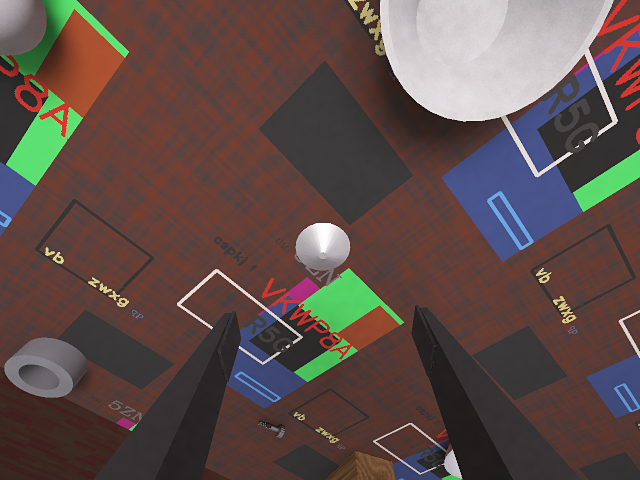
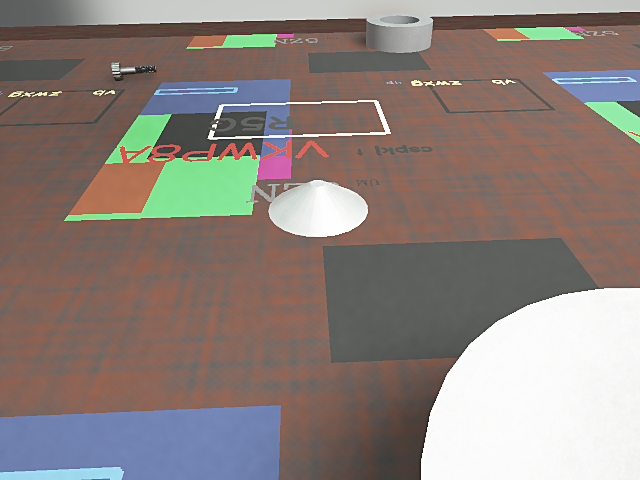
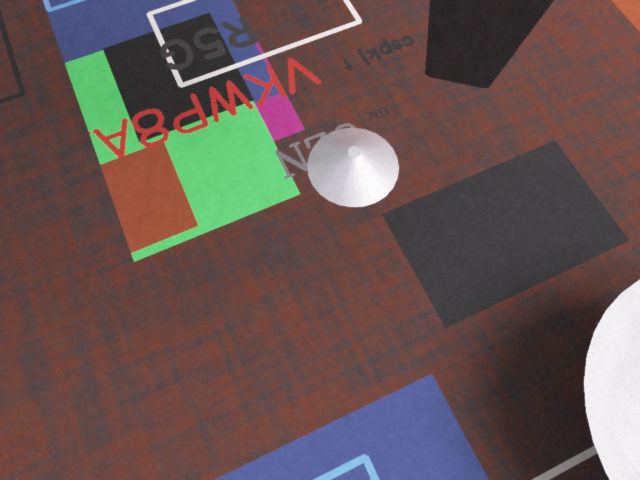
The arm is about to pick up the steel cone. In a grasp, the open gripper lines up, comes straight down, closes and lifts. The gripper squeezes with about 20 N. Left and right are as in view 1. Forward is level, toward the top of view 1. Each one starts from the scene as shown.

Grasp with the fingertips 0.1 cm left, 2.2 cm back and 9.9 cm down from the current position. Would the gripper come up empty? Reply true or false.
true

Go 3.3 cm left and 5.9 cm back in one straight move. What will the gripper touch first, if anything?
Nothing
